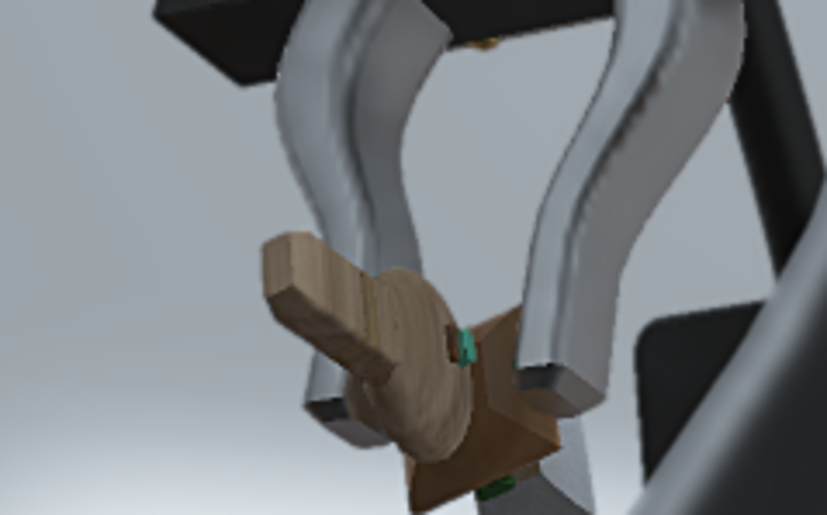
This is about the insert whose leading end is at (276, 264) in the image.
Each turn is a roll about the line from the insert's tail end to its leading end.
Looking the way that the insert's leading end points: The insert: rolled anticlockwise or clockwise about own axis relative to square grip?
Clockwise
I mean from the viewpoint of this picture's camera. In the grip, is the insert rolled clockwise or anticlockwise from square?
Anticlockwise
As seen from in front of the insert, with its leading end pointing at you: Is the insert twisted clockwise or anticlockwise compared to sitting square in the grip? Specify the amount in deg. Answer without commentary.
Anticlockwise, 17°
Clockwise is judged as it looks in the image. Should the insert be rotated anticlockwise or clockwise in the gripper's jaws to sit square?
Clockwise
